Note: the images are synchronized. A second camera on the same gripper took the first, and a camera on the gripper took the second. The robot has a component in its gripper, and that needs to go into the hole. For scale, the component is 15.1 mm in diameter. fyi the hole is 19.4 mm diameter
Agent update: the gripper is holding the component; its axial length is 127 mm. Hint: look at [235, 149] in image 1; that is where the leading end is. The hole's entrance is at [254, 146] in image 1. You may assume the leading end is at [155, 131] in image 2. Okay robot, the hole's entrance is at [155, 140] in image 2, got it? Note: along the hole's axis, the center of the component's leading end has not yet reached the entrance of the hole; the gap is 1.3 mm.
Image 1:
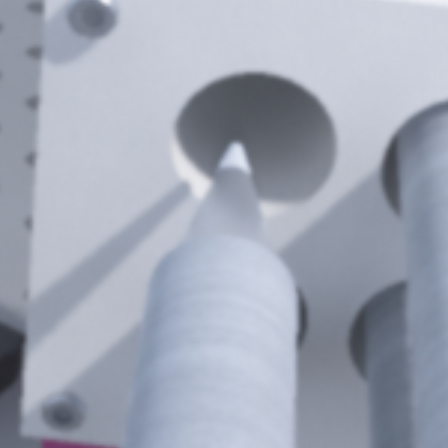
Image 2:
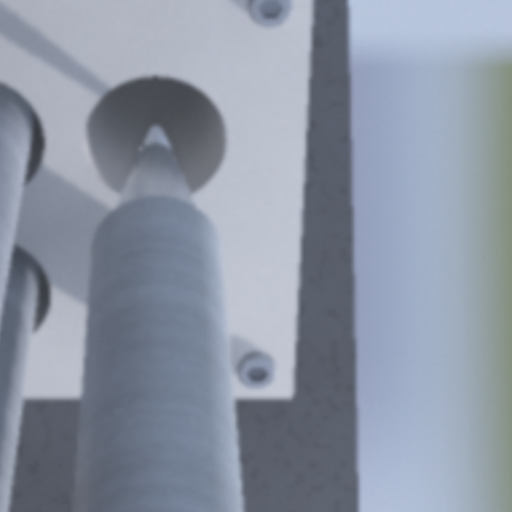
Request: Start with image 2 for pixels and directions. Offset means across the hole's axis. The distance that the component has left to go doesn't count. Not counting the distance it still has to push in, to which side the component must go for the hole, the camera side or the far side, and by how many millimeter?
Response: To the far side, 2 mm.
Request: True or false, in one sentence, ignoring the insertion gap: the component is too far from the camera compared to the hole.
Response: False, it is not too far from the camera.
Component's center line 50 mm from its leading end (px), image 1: [211, 413]
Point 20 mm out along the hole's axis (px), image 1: [247, 237]
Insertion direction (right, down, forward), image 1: [0.10, -0.54, 0.83]
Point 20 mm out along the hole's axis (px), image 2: [155, 214]
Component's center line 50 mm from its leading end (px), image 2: [157, 346]
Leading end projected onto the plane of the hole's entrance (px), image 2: [155, 126]
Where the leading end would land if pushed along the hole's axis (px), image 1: [235, 144]
